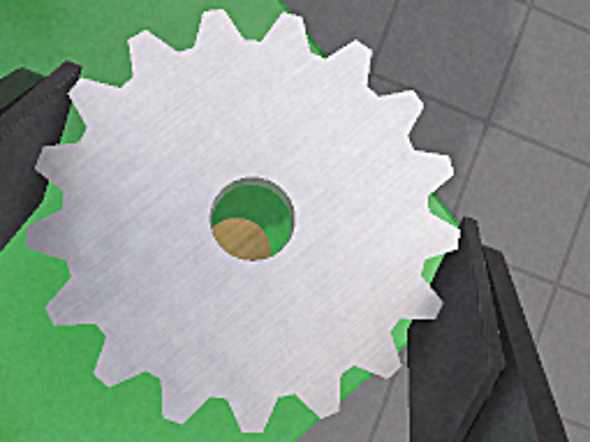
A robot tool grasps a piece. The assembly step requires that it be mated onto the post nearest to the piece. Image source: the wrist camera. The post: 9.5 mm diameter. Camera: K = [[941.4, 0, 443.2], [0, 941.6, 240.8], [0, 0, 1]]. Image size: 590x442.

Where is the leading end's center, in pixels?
(251, 223)

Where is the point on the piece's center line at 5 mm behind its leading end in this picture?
(252, 221)

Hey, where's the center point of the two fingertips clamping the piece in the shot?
(256, 207)

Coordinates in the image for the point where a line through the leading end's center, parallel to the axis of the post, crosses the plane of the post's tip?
(249, 223)

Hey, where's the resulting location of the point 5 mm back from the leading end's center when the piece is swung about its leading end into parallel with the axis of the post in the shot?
(252, 223)

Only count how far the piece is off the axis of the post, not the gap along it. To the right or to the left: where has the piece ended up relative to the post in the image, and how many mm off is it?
To the right, 1.8 mm

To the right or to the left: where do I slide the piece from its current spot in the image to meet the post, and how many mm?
To the left, 1.8 mm

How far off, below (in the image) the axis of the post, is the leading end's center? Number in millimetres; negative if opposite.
-4.0

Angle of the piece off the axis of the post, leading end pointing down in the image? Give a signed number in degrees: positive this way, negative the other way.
3
